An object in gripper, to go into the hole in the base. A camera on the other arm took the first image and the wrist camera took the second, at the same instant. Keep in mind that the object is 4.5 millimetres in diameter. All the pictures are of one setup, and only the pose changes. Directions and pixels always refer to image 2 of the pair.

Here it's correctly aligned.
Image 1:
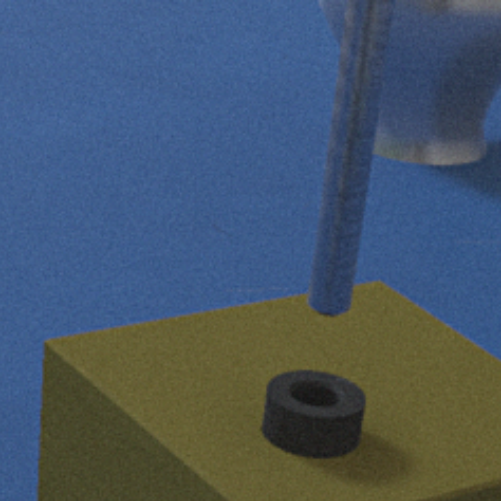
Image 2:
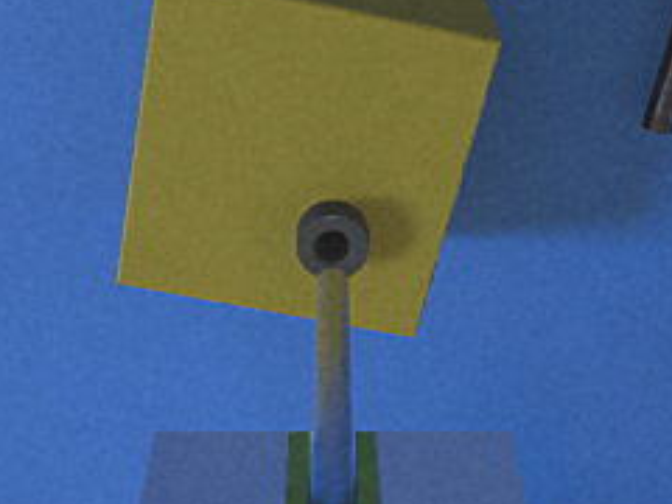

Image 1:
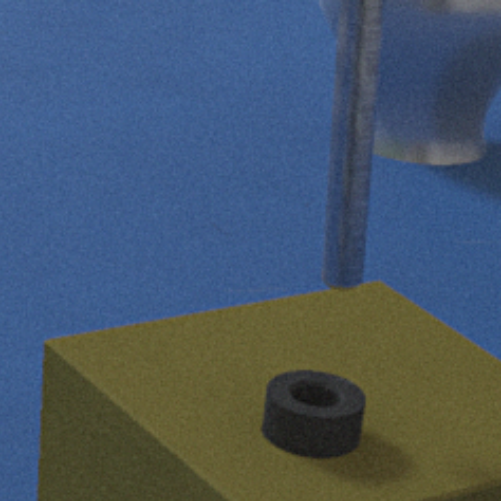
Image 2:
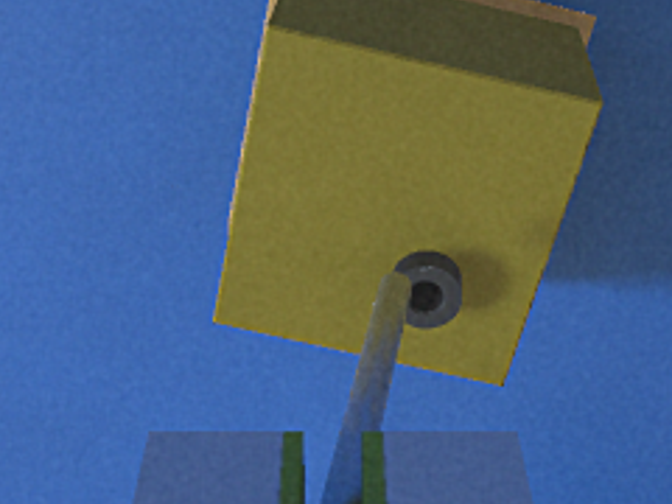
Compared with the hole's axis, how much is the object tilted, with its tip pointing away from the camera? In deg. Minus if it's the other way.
0
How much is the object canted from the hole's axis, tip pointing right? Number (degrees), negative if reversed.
5
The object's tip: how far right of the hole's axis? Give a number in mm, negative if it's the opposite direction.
-4.3

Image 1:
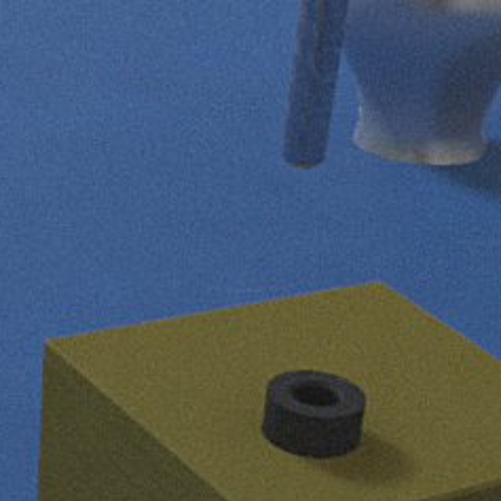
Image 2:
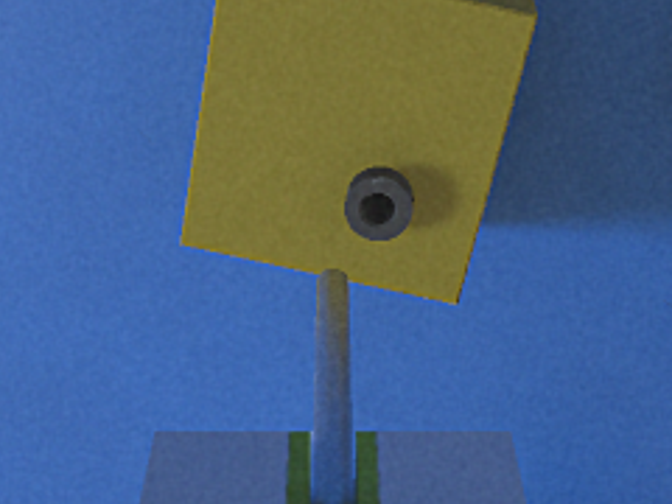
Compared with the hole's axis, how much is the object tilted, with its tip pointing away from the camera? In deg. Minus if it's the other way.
-4
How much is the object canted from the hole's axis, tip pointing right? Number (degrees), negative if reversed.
-6
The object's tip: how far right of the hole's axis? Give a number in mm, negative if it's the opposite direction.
-4.7

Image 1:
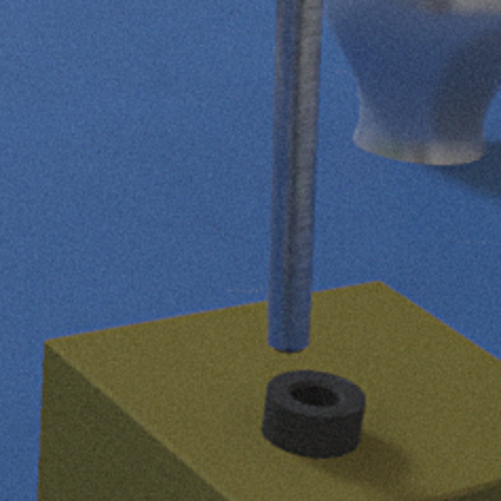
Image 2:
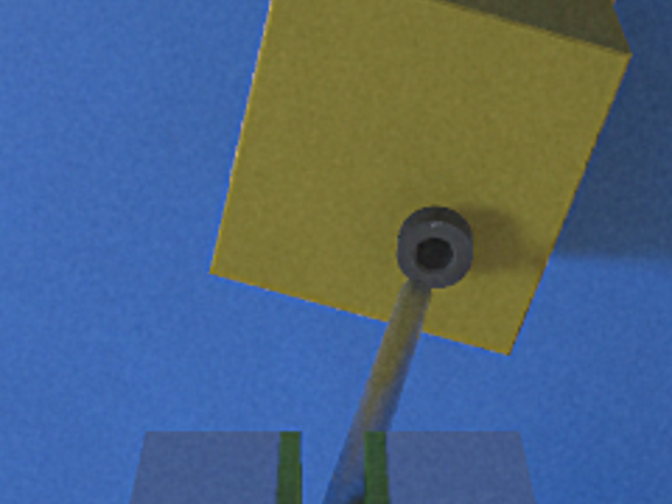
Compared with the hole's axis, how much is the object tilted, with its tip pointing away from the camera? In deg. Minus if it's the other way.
1
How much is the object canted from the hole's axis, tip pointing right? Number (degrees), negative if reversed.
7
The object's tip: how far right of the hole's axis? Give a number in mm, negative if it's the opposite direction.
-2.2

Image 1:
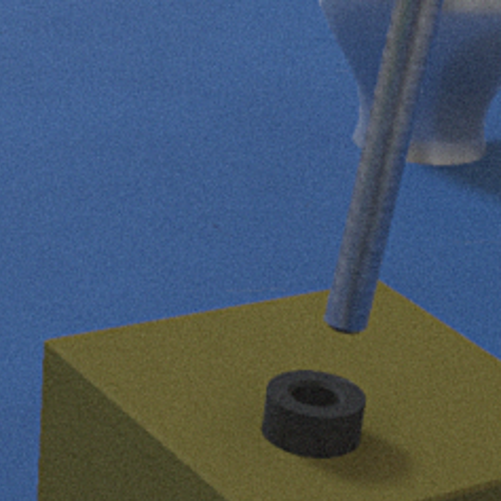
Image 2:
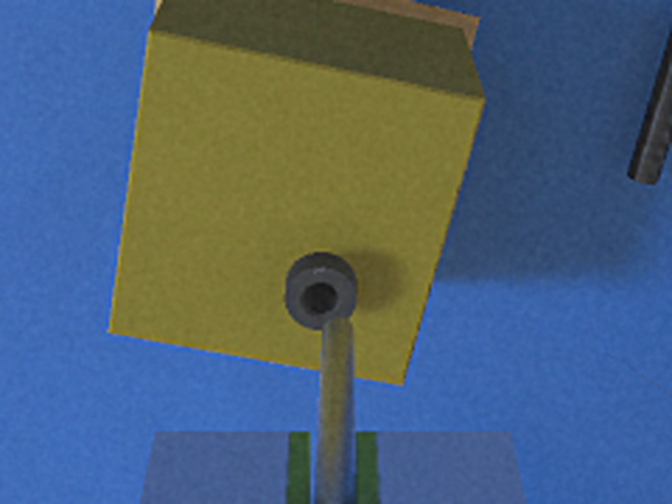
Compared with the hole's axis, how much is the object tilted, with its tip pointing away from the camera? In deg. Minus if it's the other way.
8
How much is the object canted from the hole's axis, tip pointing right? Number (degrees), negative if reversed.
1
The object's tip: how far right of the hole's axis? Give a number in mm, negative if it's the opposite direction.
2.6

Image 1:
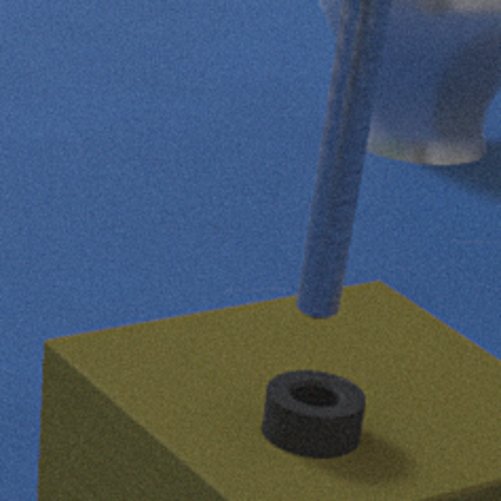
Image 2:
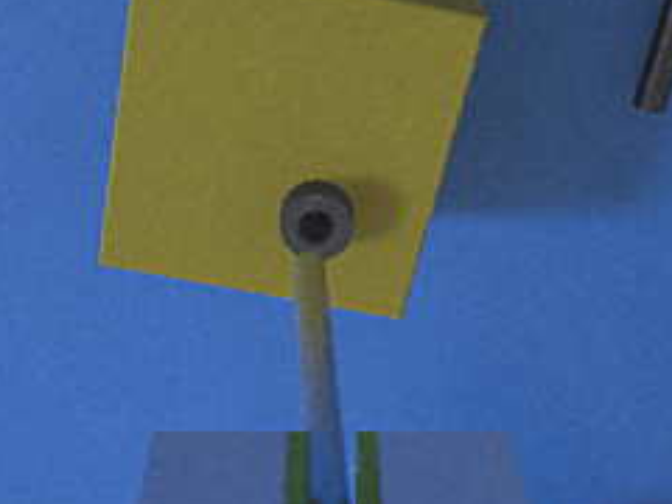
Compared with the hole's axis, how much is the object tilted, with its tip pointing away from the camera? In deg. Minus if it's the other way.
-2
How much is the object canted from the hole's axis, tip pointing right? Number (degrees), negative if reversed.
-4
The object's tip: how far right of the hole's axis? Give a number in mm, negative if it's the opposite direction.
-1.0
